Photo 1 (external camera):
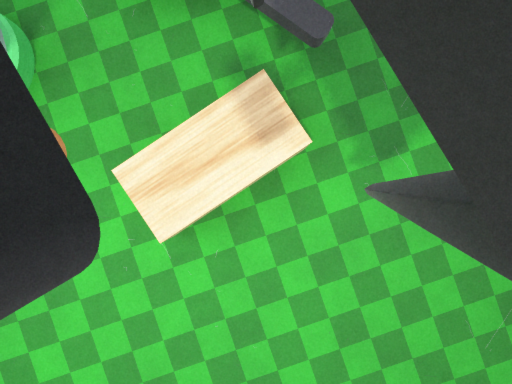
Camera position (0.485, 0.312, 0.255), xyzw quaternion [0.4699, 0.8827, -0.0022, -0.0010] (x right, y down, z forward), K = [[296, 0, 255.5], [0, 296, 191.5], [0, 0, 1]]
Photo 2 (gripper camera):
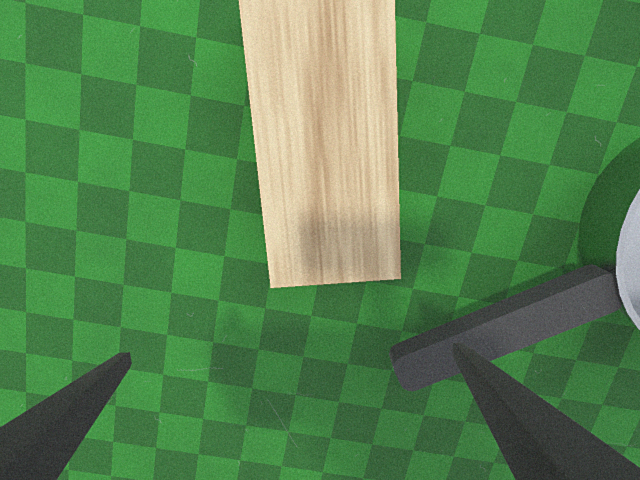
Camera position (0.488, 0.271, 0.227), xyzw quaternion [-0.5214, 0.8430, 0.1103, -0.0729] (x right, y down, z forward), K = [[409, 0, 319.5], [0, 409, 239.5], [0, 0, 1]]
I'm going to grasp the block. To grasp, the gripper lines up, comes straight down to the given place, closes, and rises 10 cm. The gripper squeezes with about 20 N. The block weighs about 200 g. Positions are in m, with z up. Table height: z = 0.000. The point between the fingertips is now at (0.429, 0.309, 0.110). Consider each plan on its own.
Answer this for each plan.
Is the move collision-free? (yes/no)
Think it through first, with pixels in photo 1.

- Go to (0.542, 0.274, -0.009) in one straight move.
Path of the gripper's tip: (313, 96) to (184, 223)
Height above the table: 0.110 m to -0.009 m
After 0.103 m, a finger hits the block at (179, 131).
Answer: no

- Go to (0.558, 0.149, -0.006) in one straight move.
Path of the gripper's tip: (313, 96) to (56, 158)
Height above the table: 0.110 m to -0.006 m
After 0.148 m, a finger hits the block at (158, 201).
Answer: no

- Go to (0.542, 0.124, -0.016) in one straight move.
Path of the gripper's tip: (313, 96) to (50, 131)
Height above the table: 0.110 m to -0.016 m
After 0.145 m, a finger hits the block at (163, 180).
Answer: no
